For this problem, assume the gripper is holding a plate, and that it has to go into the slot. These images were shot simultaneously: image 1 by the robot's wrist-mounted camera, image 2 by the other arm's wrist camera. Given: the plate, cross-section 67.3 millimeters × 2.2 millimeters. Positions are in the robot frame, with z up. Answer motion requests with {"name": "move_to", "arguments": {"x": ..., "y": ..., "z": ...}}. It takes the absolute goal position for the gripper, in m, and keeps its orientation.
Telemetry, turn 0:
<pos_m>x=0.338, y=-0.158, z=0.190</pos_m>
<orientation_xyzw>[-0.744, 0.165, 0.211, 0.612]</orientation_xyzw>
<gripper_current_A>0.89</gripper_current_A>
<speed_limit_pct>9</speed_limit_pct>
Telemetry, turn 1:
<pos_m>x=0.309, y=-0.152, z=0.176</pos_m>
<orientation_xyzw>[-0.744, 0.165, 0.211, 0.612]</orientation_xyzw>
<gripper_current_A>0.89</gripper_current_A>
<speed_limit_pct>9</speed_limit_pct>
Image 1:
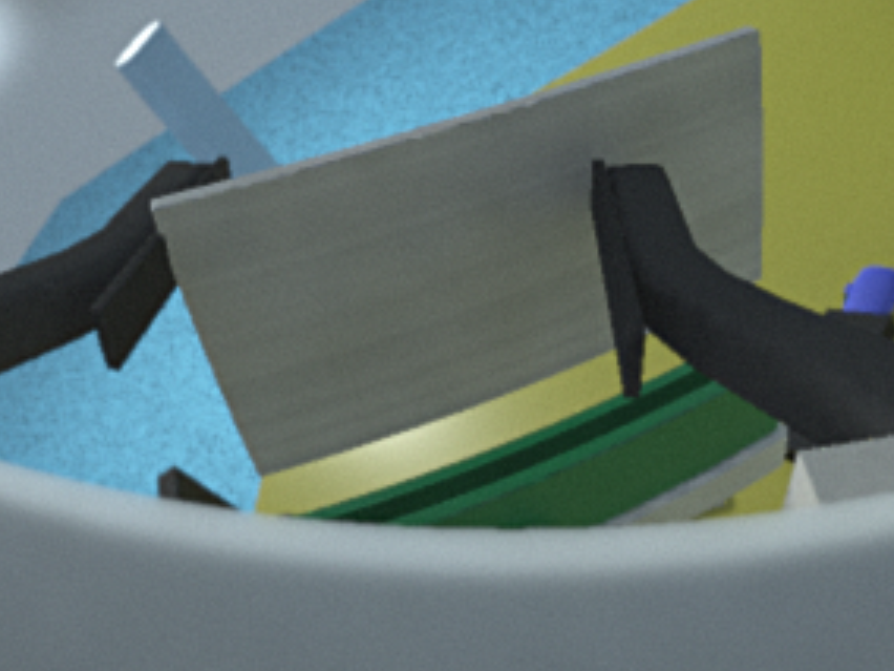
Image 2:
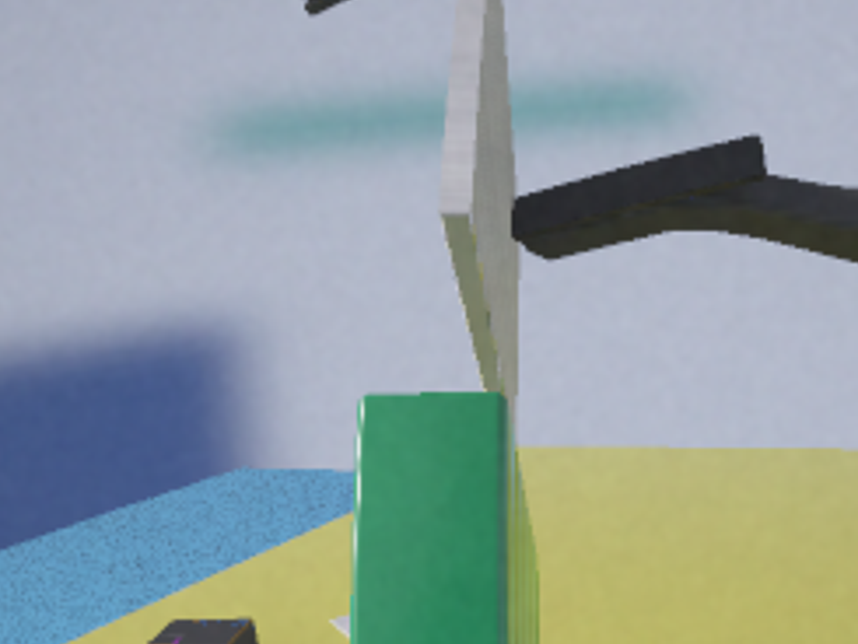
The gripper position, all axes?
x=0.309, y=-0.152, z=0.176
